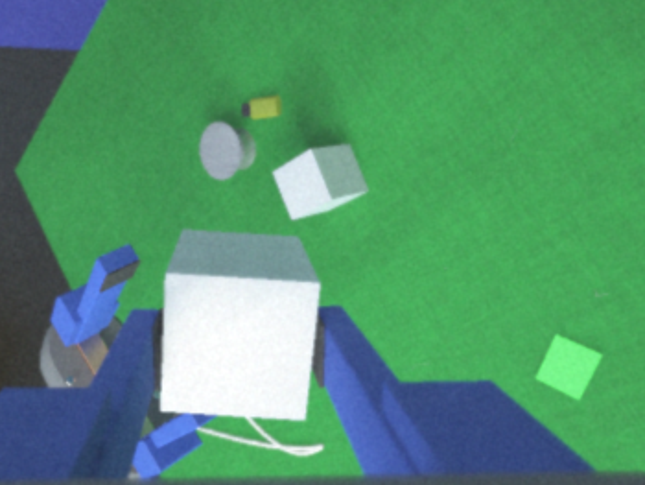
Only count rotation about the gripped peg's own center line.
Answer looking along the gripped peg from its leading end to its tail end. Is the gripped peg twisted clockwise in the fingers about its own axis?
no
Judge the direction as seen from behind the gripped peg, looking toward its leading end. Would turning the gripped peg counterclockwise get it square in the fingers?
yes
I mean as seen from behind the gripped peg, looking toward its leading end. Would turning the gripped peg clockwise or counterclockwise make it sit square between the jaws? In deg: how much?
4° counterclockwise
